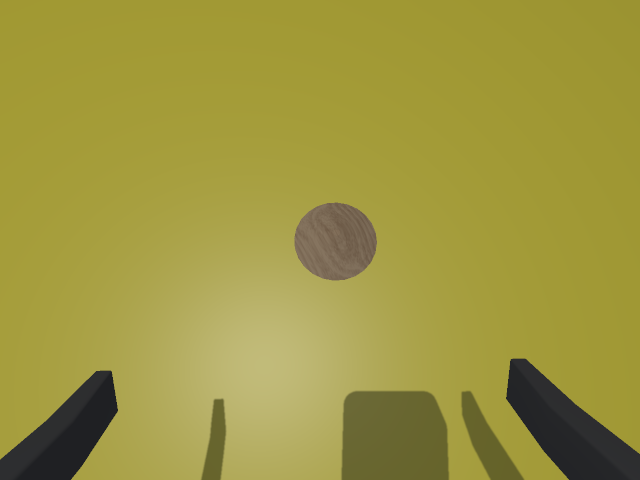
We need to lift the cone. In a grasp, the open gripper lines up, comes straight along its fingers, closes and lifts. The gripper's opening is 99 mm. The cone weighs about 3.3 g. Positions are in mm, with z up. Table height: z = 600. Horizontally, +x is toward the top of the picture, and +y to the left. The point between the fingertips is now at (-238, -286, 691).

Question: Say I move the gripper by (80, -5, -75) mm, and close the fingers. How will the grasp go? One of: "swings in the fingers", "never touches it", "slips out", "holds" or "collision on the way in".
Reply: never touches it

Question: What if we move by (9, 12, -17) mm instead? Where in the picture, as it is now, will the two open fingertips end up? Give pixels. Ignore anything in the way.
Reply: (101, 358) and (438, 348)

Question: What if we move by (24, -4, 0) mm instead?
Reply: (144, 295) and (509, 286)

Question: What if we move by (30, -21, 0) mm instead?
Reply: (210, 274) and (569, 265)

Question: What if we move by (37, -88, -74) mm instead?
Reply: (401, 304) and (624, 298)

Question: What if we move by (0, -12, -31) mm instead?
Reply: (195, 392) and (506, 383)

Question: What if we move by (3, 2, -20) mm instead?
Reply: (139, 381) and (473, 371)
